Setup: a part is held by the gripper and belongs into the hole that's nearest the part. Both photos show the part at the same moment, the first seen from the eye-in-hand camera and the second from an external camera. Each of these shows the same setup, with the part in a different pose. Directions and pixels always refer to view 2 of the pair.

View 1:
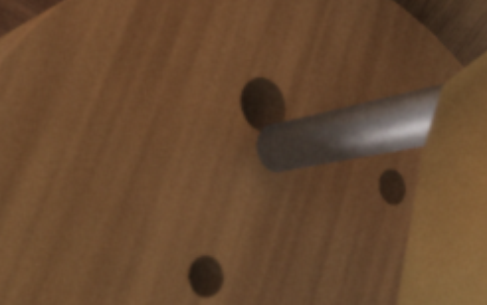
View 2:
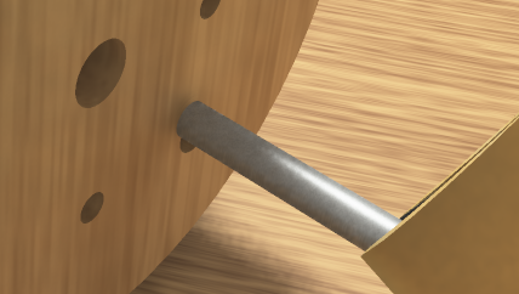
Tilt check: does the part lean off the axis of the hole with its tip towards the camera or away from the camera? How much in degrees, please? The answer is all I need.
2° away
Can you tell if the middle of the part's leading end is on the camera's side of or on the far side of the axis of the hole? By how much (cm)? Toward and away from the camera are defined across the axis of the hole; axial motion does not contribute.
0.8 cm to the camera's side
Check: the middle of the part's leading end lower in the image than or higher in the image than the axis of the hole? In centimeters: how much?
0.2 cm higher
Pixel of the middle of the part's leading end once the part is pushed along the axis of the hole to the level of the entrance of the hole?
(184, 116)
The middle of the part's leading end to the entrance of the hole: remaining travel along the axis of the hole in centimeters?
0.1 cm

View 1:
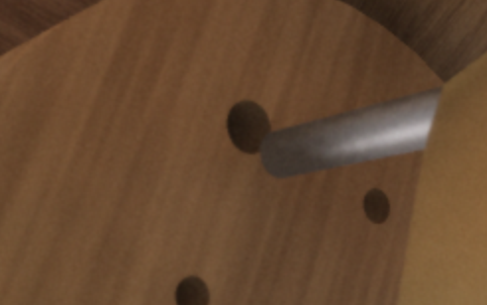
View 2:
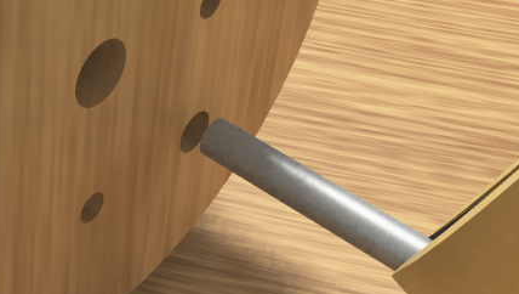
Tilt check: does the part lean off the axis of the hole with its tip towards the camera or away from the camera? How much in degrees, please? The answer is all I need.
0°
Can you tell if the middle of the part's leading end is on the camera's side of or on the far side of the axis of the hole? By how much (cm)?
0.6 cm to the camera's side
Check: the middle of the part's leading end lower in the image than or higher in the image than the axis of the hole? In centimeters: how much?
0.1 cm higher
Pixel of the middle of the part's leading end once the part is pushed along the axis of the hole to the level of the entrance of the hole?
(186, 121)
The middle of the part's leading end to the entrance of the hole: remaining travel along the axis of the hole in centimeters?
0.7 cm
